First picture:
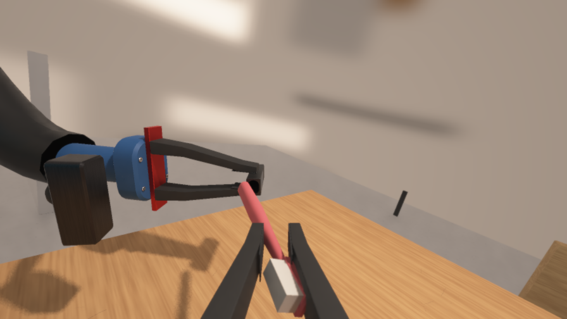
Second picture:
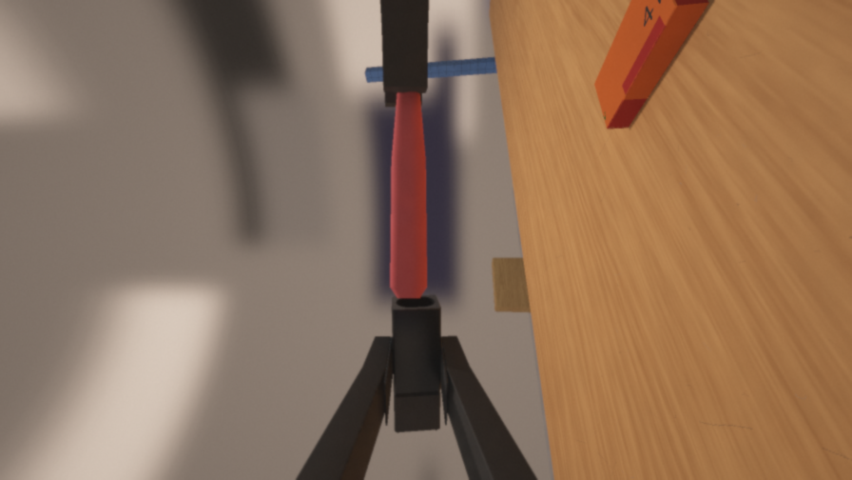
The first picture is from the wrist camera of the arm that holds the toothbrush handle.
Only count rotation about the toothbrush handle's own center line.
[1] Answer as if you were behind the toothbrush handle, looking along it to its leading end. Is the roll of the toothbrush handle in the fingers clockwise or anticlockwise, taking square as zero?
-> Clockwise
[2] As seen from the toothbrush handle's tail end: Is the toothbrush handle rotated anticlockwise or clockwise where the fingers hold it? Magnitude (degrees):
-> 26.3° clockwise
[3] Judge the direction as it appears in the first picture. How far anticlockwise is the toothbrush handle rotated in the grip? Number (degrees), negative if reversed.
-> -26.3
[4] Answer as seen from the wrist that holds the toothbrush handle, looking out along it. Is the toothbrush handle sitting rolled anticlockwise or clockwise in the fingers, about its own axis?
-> Clockwise
